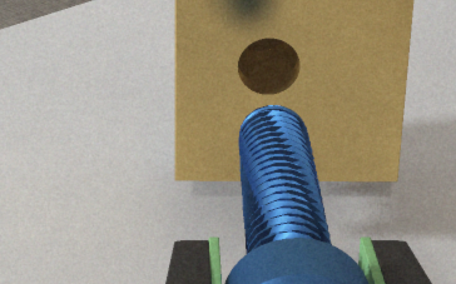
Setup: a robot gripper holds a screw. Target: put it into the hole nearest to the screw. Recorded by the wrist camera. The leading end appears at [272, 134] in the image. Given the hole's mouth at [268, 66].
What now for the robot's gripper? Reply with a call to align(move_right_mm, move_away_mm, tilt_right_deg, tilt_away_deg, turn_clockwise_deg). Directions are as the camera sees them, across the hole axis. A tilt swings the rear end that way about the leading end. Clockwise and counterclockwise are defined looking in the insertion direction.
align(2.2, 2.9, 1, 2, 0)
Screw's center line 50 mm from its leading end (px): [291, 271]
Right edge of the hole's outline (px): [299, 61]
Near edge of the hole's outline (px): [263, 38]
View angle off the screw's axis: 28 degrees
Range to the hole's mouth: 24.8 cm
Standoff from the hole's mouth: 41.1 mm
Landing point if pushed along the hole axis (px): [259, 58]
